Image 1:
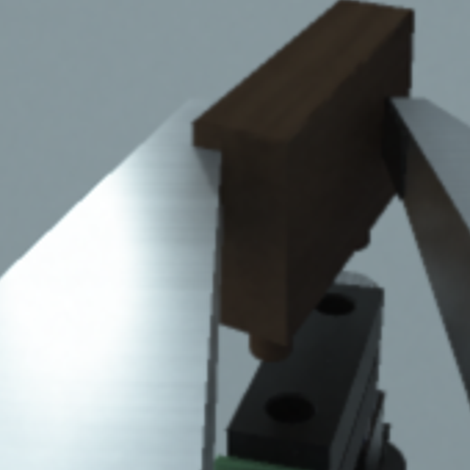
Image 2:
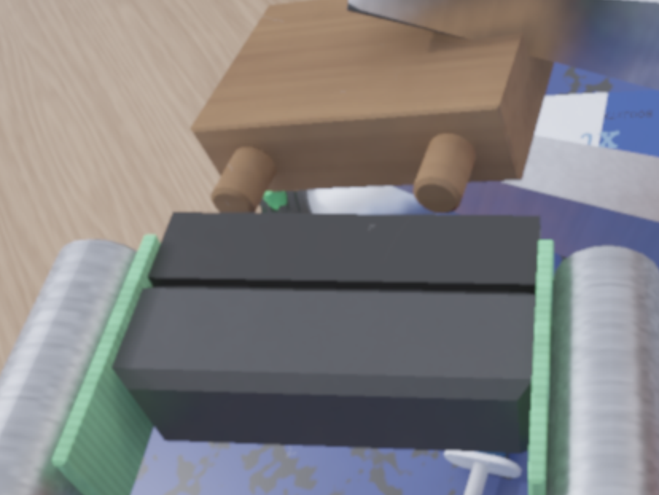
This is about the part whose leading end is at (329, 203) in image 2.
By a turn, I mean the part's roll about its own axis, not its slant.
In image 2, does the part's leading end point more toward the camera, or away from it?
Toward
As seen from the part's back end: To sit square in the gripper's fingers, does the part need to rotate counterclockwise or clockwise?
Counterclockwise
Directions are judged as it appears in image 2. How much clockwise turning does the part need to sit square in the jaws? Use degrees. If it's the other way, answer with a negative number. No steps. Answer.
28
